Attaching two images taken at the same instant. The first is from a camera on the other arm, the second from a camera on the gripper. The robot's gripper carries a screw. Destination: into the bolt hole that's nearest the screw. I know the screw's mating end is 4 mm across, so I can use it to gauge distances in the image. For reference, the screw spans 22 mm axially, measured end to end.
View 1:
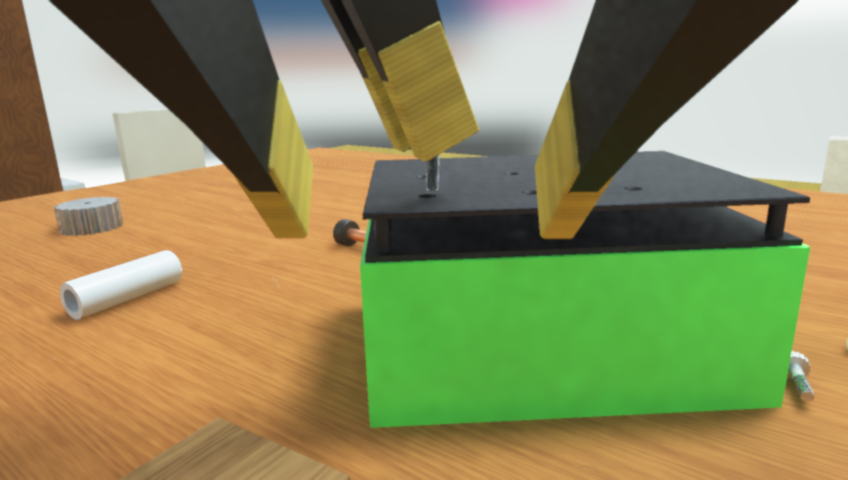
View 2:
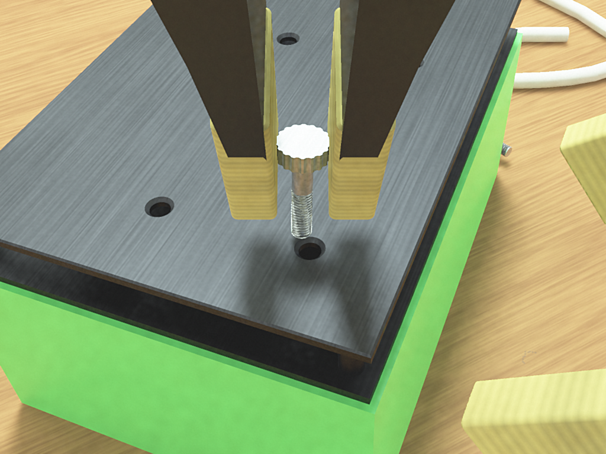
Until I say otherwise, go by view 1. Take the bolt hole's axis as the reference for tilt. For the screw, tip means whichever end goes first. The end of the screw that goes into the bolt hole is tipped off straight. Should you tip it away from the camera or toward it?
toward
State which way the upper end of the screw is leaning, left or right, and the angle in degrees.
Right, 3.0 degrees
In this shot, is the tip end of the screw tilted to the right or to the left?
It's tilted to the left.
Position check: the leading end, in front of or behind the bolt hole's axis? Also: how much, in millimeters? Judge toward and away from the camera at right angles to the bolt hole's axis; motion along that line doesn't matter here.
Behind, 2.5 mm
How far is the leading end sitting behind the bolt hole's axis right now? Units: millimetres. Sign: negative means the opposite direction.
2.5
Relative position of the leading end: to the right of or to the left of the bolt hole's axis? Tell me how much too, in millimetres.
Right, 1.8 mm
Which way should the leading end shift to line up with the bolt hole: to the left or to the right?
Left
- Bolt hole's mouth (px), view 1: (426, 196)
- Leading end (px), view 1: (432, 189)
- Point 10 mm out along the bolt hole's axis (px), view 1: (426, 164)
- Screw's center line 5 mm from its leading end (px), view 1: (432, 173)
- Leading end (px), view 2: (301, 232)
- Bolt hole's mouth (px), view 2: (309, 248)
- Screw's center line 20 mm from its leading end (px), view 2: (303, 149)
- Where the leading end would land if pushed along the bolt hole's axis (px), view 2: (301, 238)
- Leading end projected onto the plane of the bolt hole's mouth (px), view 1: (432, 194)
